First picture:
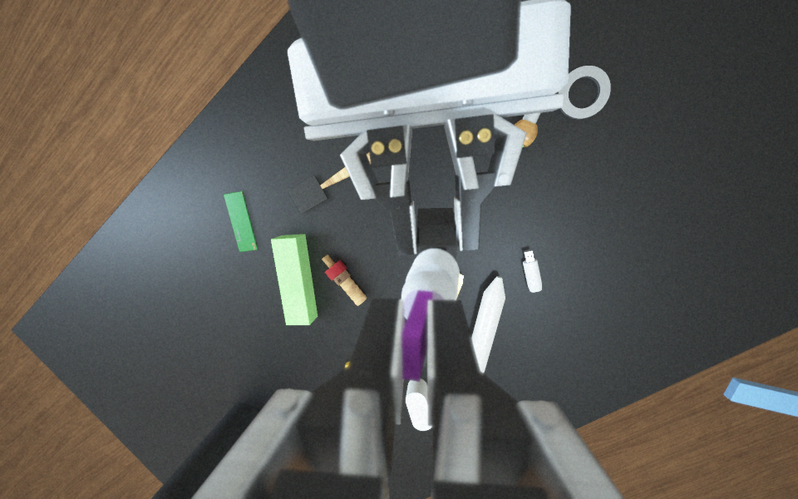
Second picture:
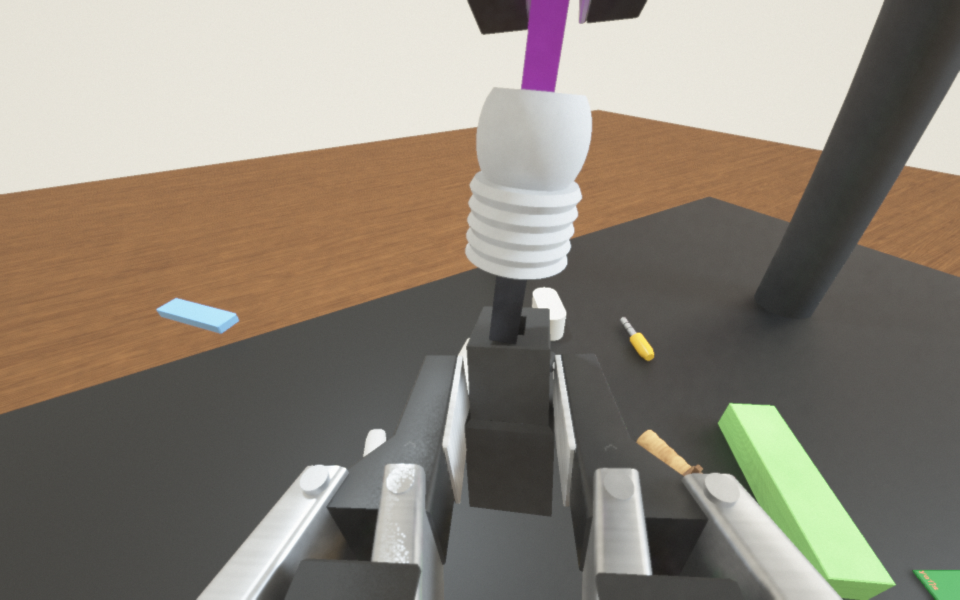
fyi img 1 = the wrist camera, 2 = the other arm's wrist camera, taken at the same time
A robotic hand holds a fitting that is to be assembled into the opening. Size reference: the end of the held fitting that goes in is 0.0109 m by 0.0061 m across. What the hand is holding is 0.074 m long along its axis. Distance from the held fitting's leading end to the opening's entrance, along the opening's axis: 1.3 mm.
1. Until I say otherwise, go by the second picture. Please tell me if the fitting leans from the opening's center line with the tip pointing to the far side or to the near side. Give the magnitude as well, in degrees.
far side, 9 degrees

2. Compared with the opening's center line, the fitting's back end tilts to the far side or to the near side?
near side

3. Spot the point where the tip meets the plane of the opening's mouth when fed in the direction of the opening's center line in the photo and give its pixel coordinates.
[505, 334]

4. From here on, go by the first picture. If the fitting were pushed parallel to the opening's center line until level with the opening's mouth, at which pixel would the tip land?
[439, 256]

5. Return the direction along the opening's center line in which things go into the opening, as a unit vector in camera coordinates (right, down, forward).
[0.08, -0.48, 0.87]

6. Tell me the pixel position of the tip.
[439, 257]

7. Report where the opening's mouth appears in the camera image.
[437, 266]

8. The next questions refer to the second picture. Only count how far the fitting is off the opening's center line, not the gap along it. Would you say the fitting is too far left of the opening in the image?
Yes

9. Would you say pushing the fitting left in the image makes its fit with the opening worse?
Yes

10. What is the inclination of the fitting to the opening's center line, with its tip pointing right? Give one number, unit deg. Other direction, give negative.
-8

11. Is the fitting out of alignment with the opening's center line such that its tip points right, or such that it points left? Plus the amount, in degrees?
left, 8 degrees

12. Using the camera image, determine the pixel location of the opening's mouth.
[512, 324]

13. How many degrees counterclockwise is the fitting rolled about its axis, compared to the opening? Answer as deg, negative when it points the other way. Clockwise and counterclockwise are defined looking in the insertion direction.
0

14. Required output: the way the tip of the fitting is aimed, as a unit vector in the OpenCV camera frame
[-0.08, 0.86, 0.50]

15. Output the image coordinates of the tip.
[505, 329]

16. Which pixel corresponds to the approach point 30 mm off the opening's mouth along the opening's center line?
[510, 199]

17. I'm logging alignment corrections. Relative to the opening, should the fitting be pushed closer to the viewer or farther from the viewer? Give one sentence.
It should be pushed farther from the viewer.

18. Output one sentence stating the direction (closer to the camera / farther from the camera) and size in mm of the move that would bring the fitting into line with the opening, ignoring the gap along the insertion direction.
Move it 6 mm farther from the camera.

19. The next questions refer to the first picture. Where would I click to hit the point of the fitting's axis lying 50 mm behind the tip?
[424, 311]

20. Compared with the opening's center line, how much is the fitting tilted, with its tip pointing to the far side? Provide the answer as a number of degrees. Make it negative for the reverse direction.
9
